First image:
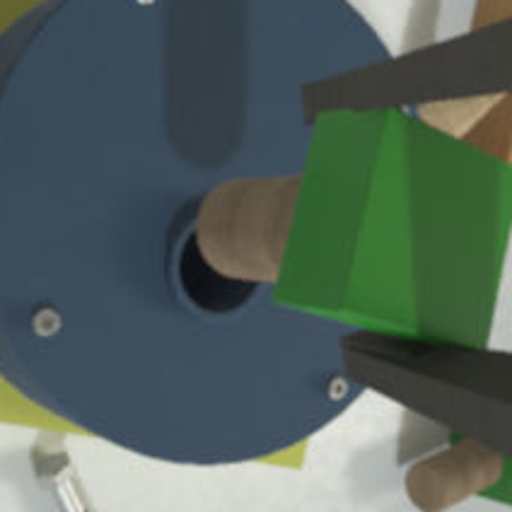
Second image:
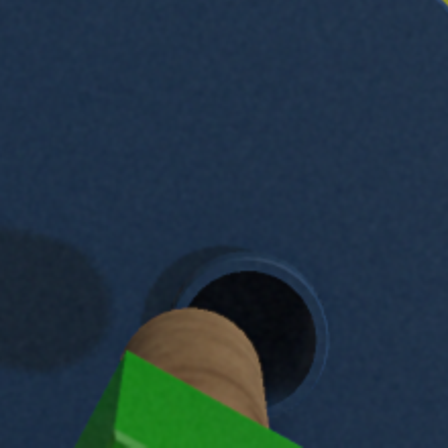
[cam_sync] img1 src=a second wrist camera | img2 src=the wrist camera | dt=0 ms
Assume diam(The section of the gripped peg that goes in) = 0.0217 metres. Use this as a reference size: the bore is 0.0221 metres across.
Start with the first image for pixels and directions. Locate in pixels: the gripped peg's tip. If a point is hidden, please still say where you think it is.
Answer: (237, 228)

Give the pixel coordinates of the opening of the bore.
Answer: (221, 265)

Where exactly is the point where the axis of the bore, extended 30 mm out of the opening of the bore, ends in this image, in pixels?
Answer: (294, 272)

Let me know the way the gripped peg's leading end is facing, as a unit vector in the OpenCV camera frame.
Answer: [-0.60, 0.01, 0.80]

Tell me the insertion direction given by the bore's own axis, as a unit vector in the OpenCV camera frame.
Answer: [-0.60, 0.01, 0.80]

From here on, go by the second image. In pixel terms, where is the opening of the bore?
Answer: (247, 340)

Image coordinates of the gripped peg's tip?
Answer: (189, 377)

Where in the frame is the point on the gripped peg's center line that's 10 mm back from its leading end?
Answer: (188, 408)

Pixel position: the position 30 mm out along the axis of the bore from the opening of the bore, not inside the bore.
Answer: (258, 431)

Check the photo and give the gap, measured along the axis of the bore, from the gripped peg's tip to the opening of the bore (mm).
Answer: 11.7

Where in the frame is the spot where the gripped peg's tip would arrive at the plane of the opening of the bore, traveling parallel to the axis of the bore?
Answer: (189, 345)

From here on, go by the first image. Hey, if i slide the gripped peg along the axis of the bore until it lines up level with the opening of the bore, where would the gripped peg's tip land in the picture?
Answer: (211, 227)

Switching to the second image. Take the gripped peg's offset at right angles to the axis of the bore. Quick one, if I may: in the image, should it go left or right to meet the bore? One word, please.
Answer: right

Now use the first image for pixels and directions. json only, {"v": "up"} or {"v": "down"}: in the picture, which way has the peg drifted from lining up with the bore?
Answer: {"v": "up"}

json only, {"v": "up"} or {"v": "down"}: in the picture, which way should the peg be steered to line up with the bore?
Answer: {"v": "down"}
